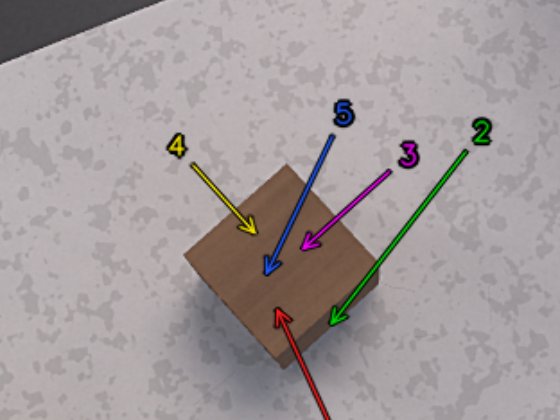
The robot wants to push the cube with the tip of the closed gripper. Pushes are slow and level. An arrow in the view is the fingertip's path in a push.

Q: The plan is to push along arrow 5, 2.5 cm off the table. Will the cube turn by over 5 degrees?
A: Yes
